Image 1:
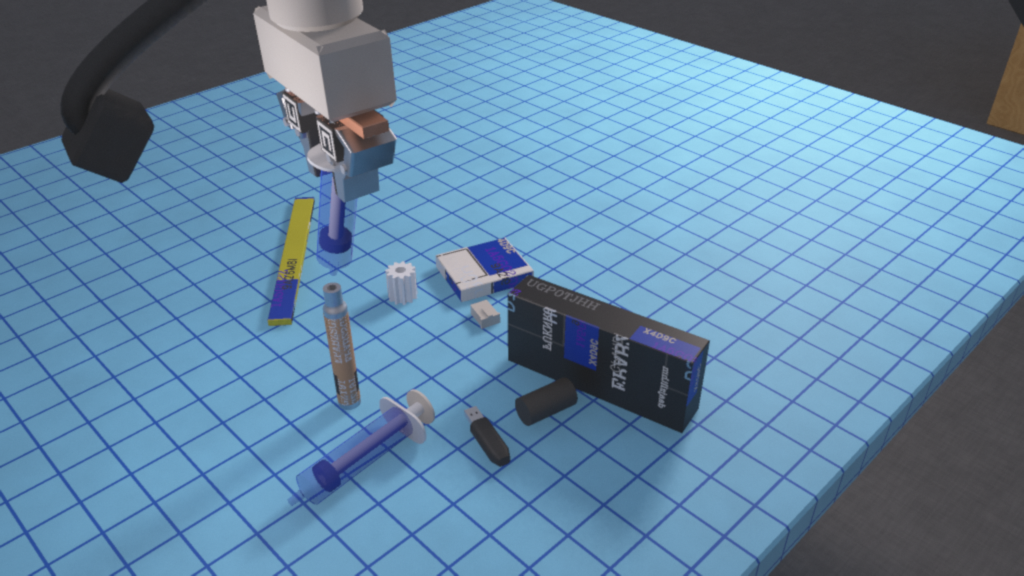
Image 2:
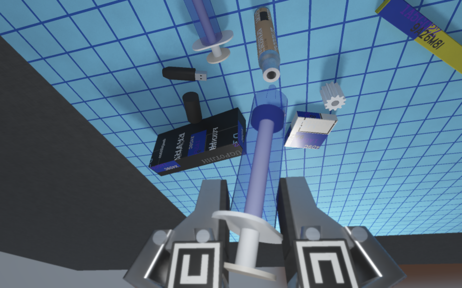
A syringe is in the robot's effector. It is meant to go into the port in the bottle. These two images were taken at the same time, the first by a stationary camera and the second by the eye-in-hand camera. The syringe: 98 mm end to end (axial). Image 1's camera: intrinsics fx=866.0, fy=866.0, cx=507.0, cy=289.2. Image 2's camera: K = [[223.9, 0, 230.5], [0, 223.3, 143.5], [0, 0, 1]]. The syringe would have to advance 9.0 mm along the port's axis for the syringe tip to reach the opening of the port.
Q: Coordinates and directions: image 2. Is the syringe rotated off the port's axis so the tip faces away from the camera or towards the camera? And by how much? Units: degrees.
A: 4 degrees towards
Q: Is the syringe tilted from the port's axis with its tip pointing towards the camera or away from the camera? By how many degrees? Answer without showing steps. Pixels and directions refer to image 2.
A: 4 degrees towards
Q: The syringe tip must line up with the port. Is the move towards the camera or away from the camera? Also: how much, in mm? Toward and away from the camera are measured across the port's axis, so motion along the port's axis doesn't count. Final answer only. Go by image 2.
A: 2.0 mm towards
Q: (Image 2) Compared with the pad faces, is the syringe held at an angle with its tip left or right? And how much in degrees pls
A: 12 degrees right
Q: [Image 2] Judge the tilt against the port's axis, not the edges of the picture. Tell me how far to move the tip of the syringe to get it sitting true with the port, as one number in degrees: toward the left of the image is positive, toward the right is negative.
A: 12°
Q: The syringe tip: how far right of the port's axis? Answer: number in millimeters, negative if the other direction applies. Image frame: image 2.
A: -0.4
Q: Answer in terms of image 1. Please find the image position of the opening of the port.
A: (331, 287)
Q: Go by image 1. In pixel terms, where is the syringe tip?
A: (333, 273)
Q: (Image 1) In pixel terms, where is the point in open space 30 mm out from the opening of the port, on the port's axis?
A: (324, 243)
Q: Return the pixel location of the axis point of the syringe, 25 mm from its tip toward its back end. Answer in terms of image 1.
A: (335, 239)
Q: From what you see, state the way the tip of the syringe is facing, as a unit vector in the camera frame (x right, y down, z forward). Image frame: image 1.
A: [-0.18, 0.73, 0.65]
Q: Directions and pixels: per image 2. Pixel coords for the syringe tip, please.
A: (272, 87)
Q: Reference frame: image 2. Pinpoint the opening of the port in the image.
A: (271, 75)
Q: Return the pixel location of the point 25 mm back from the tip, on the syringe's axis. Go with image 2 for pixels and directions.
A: (267, 119)
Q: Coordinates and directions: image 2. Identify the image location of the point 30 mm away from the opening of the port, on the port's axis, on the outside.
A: (276, 108)
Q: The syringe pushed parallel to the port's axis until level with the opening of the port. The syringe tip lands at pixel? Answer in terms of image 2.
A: (271, 78)
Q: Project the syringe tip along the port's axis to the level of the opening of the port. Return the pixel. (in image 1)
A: (335, 286)
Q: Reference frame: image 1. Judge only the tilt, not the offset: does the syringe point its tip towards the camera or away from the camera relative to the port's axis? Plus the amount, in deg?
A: 8 degrees away
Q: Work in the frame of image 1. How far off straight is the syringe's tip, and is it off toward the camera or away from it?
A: 8°, away from the camera
